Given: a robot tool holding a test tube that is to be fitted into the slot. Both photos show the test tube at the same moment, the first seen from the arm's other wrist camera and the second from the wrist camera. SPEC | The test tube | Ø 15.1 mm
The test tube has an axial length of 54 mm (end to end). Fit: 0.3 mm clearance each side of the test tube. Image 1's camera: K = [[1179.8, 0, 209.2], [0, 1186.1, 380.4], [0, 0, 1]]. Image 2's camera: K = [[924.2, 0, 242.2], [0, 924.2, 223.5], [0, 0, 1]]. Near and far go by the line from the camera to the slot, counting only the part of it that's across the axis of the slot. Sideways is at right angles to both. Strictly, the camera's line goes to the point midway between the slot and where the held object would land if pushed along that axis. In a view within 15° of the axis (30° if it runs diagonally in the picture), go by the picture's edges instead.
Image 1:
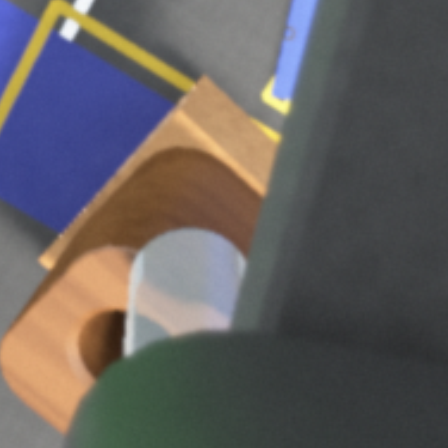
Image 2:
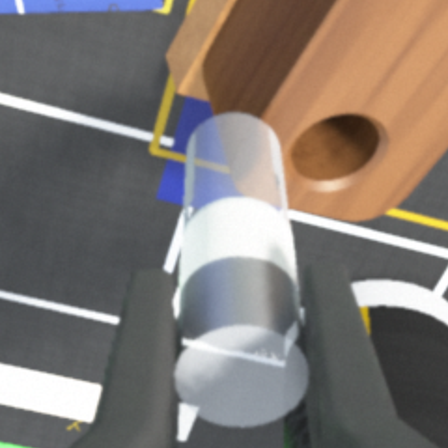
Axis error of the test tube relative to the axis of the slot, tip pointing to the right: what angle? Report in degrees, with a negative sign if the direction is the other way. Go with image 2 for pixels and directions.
+5
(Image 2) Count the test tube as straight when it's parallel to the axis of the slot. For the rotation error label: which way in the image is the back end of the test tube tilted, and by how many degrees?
Left, 5°
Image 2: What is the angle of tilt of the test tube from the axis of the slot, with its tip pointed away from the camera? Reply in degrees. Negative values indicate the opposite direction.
+18
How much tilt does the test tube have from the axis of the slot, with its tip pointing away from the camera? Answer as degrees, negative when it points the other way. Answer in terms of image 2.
+18
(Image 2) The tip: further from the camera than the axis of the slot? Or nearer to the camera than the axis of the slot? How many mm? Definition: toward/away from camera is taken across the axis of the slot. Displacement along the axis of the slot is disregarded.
11 mm nearer
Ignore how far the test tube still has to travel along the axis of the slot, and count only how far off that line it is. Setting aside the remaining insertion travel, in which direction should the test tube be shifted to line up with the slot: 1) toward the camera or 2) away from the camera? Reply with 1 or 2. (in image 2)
2
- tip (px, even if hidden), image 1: [189, 280]
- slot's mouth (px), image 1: [127, 361]
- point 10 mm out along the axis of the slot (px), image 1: [102, 407]
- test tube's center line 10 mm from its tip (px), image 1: [190, 319]
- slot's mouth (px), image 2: [337, 153]
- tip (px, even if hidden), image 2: [233, 152]
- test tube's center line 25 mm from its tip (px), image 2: [236, 237]
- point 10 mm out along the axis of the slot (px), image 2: [354, 195]
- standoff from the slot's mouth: 2 mm
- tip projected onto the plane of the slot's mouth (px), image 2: [230, 142]
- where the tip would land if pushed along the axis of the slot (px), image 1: [195, 270]
